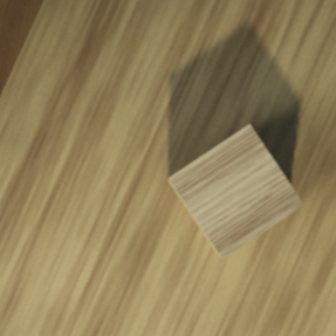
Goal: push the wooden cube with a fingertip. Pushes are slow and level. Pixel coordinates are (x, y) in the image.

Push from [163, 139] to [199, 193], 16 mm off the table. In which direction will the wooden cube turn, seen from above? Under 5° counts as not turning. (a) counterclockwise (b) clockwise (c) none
a
